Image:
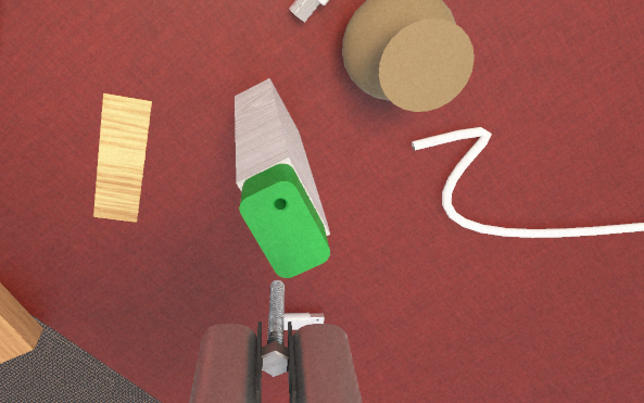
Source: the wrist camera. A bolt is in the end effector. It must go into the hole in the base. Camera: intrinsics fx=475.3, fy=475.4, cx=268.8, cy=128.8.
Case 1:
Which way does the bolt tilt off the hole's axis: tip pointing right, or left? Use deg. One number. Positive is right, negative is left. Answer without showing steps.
2
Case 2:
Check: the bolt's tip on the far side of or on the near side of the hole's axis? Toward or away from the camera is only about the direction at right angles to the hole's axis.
near side
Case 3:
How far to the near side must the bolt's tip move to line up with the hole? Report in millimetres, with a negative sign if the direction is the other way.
-5
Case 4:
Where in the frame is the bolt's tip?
(277, 285)
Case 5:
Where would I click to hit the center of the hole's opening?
(280, 205)
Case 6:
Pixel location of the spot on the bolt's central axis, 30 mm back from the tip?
(274, 364)
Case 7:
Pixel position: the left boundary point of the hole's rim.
(274, 205)
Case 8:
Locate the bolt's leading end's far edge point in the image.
(277, 291)
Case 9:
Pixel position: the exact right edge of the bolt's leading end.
(284, 285)
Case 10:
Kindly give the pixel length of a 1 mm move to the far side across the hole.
2.2
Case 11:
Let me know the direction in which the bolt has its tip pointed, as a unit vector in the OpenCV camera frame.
[0.04, -0.27, 0.96]
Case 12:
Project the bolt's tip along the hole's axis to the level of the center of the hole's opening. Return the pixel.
(275, 195)
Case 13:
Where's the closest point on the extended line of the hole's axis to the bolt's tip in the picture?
(285, 299)
